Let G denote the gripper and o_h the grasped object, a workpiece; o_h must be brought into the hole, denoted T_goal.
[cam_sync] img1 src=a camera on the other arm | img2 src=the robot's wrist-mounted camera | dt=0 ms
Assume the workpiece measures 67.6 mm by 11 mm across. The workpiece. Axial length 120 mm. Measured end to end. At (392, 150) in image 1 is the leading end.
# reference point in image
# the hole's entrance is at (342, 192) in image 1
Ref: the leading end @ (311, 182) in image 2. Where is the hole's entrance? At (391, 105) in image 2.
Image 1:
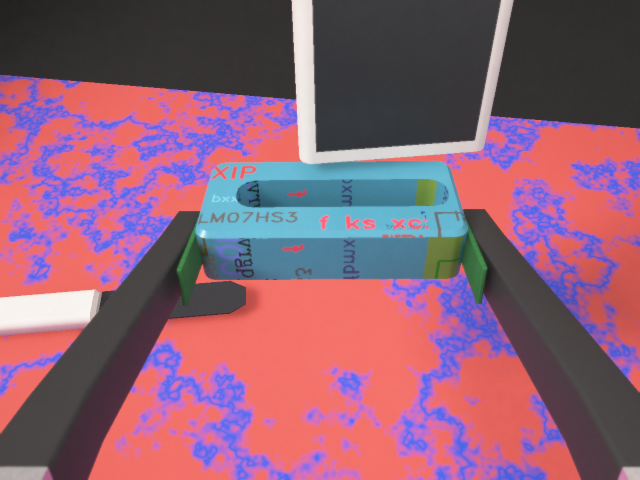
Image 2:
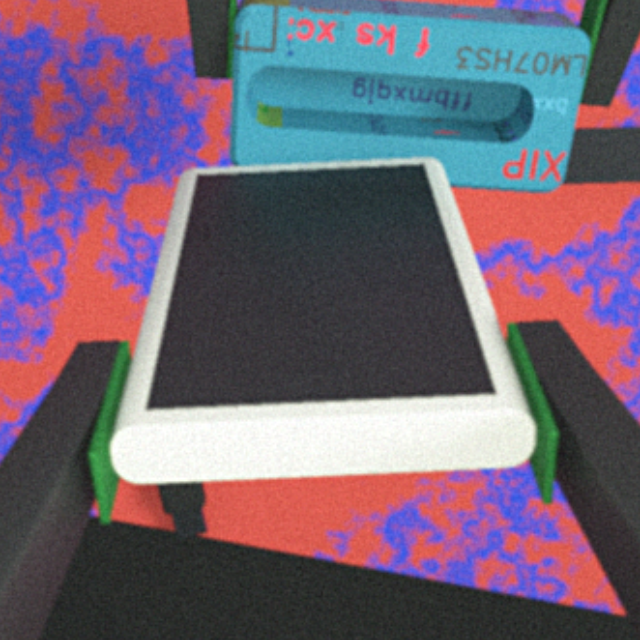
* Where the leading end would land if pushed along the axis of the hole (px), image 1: (391, 159)
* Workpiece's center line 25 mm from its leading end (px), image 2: (312, 220)
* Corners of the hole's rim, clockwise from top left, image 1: (239, 180), (444, 178), (451, 205), (233, 207)
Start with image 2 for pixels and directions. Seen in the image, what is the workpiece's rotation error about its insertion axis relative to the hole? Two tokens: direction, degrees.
anticlockwise 7
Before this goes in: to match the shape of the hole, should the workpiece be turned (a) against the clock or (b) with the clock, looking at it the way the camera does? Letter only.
b
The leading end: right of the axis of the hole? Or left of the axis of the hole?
Left
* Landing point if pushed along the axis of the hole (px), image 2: (310, 177)
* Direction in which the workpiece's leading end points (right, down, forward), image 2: [-0.01, -0.49, 0.87]
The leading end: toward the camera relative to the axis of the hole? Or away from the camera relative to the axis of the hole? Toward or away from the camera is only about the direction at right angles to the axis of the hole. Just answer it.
Away
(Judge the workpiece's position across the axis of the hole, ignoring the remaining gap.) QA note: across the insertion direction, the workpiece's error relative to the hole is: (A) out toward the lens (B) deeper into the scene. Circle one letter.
B
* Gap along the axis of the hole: 4.0 mm
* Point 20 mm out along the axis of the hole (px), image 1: (342, 141)
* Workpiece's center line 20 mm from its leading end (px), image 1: (396, 99)
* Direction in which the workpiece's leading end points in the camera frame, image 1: [0.02, 0.76, 0.65]
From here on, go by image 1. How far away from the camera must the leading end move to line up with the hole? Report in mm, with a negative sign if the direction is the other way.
-21.7
